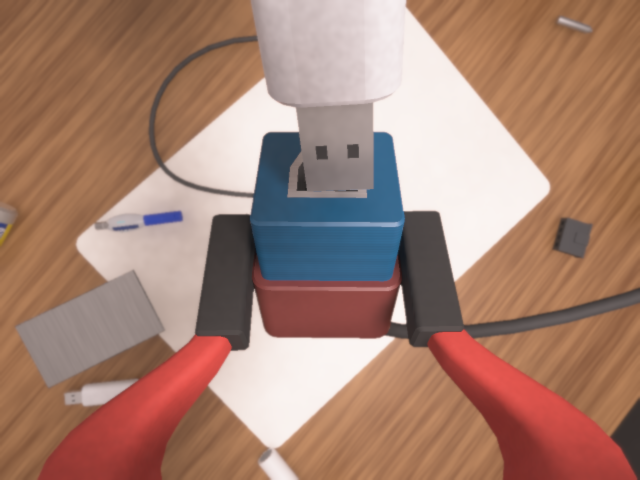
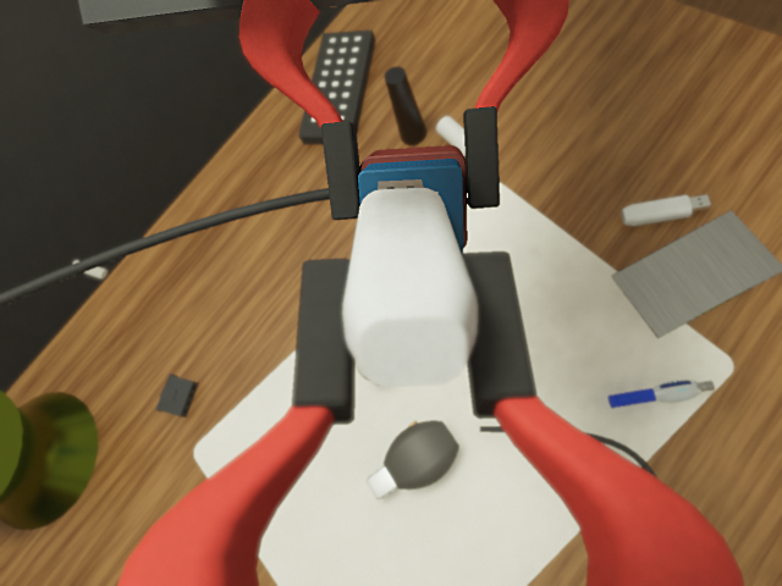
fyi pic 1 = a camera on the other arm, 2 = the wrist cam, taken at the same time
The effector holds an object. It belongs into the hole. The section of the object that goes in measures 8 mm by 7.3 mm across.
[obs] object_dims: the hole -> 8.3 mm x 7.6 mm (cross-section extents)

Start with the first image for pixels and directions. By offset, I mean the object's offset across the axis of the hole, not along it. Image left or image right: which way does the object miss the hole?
Image right
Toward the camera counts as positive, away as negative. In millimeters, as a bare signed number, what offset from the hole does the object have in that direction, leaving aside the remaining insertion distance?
4.5
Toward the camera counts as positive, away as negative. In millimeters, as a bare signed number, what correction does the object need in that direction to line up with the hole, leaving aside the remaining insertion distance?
-4.5
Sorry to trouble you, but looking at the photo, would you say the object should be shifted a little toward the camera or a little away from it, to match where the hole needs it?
away
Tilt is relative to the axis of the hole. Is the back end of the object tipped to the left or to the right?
left
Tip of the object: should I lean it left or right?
Left.
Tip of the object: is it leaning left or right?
Right.
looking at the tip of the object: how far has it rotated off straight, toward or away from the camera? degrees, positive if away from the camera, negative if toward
-6°
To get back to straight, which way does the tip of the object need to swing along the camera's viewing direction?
Away from the camera
